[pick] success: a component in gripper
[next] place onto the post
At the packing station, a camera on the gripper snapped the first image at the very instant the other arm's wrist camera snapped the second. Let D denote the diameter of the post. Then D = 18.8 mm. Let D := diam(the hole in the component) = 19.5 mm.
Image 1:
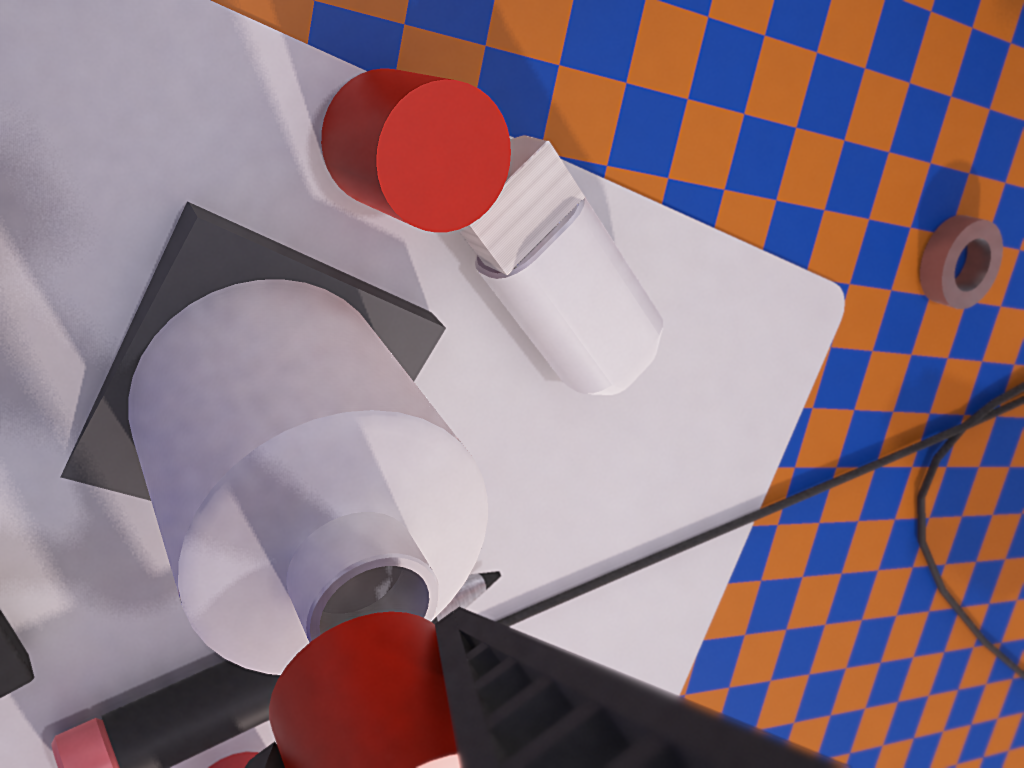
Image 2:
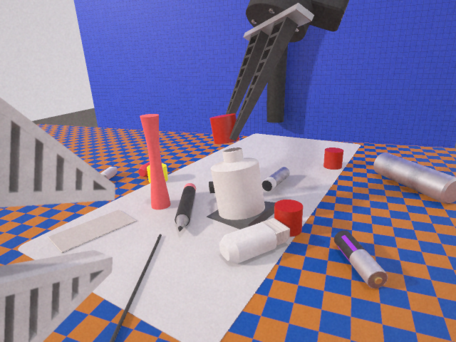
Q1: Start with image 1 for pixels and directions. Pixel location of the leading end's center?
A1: (363, 686)
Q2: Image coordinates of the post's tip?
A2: (375, 613)
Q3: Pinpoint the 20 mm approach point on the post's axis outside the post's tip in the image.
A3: (431, 719)
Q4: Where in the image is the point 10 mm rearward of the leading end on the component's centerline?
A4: (389, 744)
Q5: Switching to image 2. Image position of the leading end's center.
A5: (226, 141)
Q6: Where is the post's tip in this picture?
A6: (232, 149)
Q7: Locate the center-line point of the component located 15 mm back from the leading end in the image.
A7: (224, 125)
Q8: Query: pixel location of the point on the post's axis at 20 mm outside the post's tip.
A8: (228, 128)
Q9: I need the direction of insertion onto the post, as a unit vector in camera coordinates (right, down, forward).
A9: [0.16, 0.95, 0.26]
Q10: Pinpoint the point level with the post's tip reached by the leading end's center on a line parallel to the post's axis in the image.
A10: (228, 149)
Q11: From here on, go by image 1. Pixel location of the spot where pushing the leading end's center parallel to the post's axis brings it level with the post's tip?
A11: (343, 645)
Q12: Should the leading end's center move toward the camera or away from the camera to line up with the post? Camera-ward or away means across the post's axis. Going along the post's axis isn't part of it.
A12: toward
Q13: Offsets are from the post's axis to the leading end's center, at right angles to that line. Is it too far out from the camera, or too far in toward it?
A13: Too far out from the camera, 3 mm.
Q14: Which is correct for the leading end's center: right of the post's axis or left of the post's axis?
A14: left
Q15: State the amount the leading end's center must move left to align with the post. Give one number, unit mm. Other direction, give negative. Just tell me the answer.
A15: -6
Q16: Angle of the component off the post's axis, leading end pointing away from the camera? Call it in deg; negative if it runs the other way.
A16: 0.0
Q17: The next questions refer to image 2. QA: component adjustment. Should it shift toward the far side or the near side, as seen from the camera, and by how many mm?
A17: Near side, 5 mm
